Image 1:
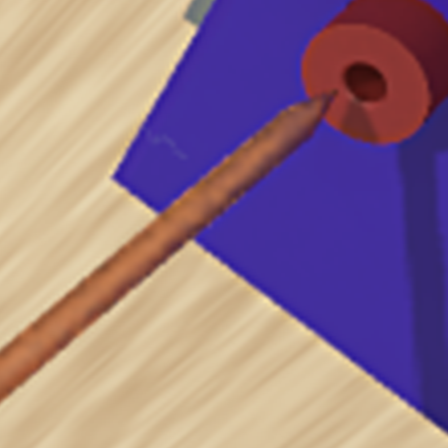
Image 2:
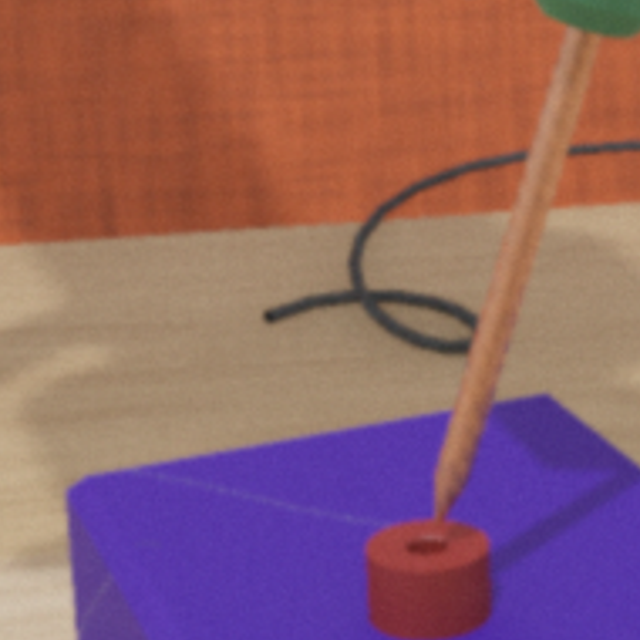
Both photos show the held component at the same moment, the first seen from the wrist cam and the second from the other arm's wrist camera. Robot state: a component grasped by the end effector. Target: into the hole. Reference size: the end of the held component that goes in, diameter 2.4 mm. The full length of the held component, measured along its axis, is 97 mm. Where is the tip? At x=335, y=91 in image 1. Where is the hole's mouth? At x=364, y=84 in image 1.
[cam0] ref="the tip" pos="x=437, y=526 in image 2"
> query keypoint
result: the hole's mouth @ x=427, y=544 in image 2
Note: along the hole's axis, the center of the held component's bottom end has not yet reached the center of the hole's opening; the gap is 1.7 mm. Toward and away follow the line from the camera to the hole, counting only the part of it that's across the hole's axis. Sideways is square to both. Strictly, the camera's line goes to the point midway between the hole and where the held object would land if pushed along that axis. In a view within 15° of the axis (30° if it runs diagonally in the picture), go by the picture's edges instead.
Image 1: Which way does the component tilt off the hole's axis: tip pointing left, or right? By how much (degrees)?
right, 3.9°
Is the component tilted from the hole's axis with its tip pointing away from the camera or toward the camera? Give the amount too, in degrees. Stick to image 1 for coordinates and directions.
toward, 17.6°
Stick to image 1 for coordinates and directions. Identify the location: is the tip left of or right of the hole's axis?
left
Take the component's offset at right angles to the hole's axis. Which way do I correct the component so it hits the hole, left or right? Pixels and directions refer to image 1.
right
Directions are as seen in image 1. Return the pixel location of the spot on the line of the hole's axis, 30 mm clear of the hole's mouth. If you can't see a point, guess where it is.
x=119, y=332
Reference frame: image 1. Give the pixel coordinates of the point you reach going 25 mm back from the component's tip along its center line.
x=57, y=327
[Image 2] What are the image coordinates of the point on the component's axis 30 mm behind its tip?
x=561, y=108
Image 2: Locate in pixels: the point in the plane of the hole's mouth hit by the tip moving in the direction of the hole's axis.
x=438, y=549
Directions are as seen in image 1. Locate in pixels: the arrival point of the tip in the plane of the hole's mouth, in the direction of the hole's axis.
x=347, y=79
